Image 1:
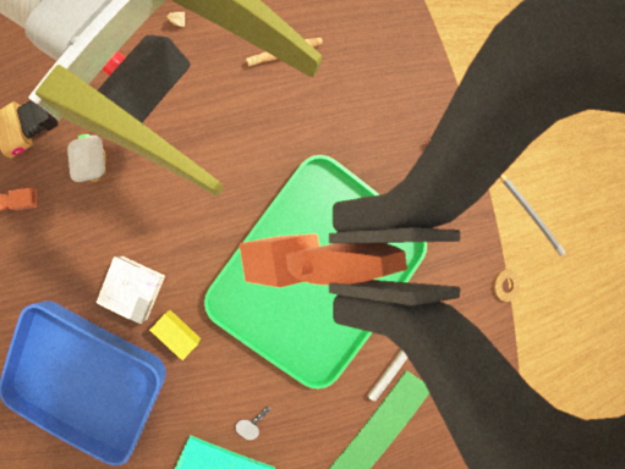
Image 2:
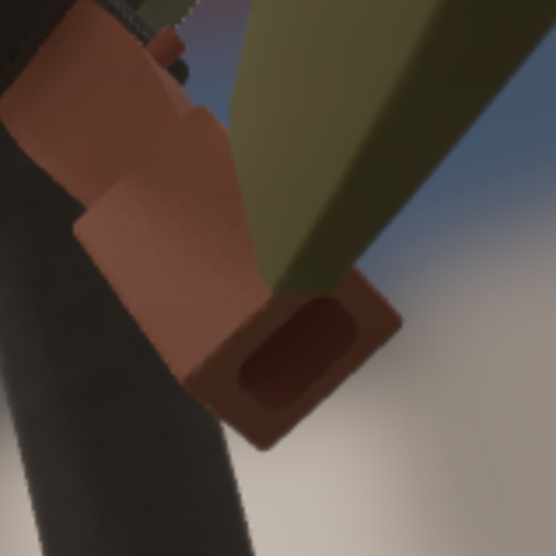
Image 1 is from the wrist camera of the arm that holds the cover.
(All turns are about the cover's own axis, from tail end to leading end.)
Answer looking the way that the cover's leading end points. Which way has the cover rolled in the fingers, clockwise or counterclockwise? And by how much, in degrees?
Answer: 9° counterclockwise
